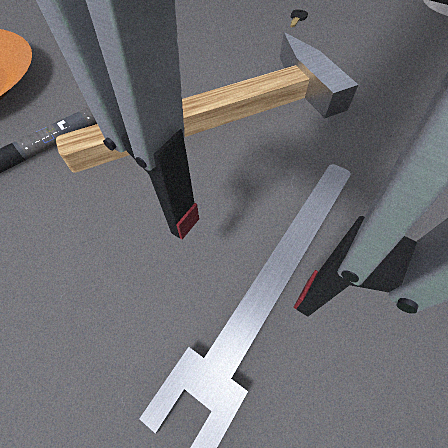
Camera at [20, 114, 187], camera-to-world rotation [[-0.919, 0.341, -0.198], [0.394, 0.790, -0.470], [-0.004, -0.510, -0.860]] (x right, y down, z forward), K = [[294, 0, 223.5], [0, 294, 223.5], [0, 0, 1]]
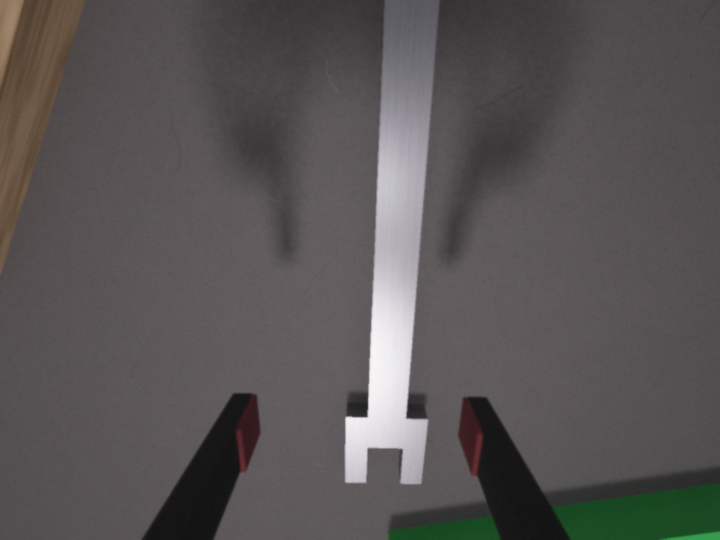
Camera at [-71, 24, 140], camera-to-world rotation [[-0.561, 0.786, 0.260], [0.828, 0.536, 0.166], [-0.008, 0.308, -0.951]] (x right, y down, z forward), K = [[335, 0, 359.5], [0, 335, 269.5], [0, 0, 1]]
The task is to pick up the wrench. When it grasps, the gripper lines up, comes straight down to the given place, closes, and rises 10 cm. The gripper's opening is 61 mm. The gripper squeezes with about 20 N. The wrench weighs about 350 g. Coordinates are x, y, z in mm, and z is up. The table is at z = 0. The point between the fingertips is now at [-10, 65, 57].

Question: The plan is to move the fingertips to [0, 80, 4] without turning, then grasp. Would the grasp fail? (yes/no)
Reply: no
